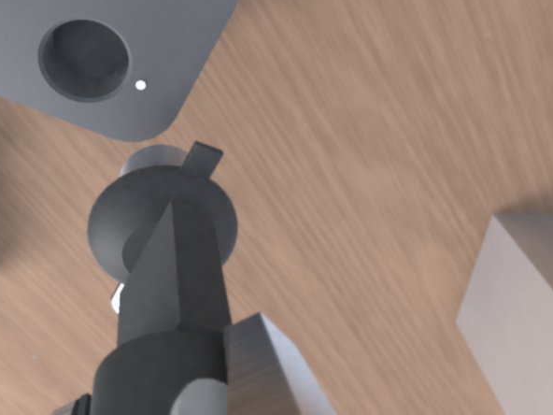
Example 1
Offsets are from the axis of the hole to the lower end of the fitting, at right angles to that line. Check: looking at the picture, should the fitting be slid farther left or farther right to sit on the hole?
Farther left

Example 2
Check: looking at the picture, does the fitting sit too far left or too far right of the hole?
Too far right

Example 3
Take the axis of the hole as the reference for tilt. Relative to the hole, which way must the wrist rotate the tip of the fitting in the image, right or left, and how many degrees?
Right, 3 degrees

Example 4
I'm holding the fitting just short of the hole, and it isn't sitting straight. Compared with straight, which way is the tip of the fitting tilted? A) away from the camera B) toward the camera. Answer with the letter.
A

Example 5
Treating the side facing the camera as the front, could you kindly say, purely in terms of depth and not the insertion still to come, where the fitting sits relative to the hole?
Behind it

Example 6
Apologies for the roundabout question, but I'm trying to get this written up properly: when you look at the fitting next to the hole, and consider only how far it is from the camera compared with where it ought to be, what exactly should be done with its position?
Move it closer to the camera

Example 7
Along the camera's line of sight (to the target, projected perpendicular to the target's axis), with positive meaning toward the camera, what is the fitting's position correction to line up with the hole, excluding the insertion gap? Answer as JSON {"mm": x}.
{"mm": 20.3}
